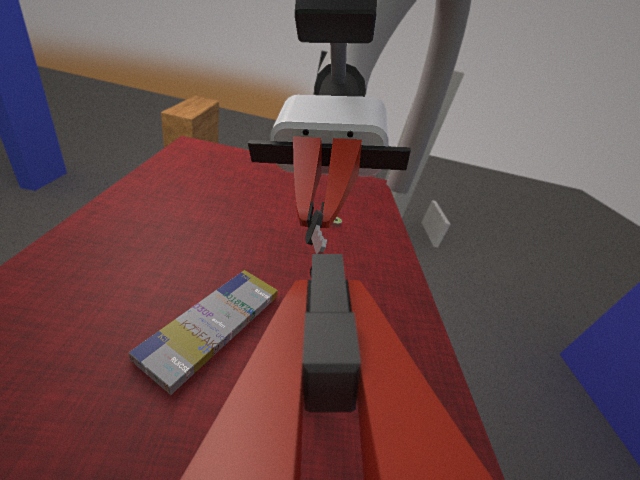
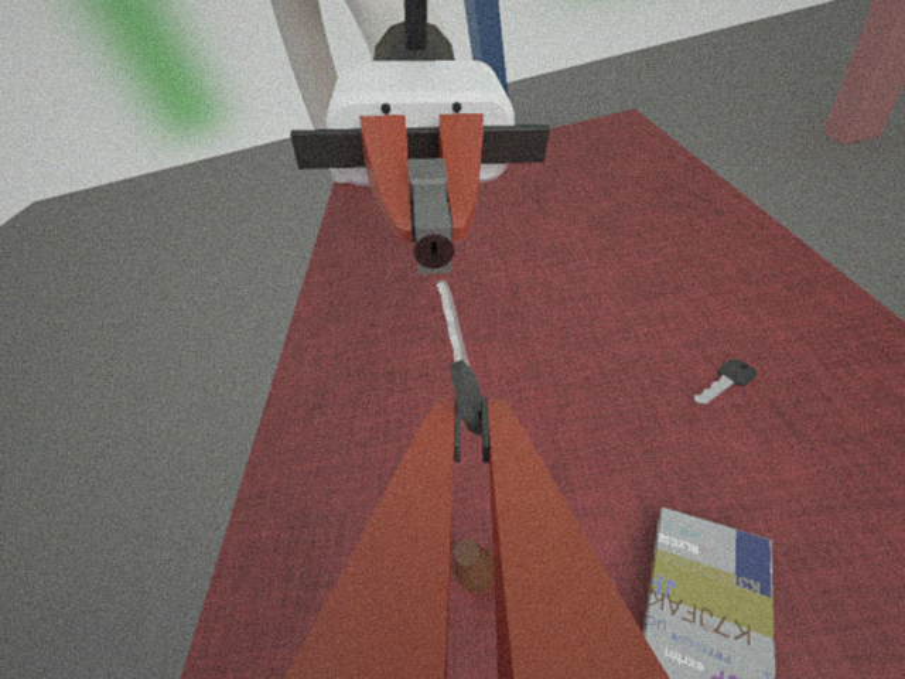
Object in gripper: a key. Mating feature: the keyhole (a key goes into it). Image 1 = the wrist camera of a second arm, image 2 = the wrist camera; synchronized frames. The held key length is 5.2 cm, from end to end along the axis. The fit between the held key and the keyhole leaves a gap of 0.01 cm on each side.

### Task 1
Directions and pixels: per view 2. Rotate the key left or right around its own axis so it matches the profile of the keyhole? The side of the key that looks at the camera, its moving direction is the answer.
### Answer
right

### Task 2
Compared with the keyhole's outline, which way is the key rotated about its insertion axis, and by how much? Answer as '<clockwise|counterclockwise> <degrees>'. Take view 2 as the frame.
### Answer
counterclockwise 22

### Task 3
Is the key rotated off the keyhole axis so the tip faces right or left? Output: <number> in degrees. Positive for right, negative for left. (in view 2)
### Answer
-6

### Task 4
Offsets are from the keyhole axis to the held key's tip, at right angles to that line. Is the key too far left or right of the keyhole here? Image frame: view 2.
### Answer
right

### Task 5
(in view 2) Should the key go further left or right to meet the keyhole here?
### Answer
left

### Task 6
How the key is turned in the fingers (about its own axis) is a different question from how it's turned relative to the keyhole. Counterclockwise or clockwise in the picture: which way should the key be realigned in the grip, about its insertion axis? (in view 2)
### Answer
clockwise

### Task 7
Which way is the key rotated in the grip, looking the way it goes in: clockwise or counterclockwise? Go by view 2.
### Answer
counterclockwise

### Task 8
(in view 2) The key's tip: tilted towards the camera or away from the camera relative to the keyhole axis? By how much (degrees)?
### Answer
15 deg towards

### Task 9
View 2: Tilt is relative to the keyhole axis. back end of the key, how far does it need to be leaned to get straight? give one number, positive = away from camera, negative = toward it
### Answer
-15°
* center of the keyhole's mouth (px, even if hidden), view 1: [327, 272]
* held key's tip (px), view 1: [322, 249]
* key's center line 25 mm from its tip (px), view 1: [316, 234]
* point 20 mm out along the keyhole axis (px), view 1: [326, 247]
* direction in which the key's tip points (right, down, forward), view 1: [0.12, 0.29, -0.95]
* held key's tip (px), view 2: [442, 282]
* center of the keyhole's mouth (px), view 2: [434, 252]
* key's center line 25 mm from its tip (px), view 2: [458, 348]
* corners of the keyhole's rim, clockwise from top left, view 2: [430, 241], [437, 241], [437, 262], [431, 262]
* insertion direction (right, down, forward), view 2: [-0.09, -0.72, 0.69]
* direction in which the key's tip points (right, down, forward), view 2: [-0.20, -0.86, 0.47]
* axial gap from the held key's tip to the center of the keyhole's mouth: 17.9 mm
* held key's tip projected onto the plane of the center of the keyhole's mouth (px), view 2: [439, 251]
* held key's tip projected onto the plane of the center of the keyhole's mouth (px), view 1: [322, 272]
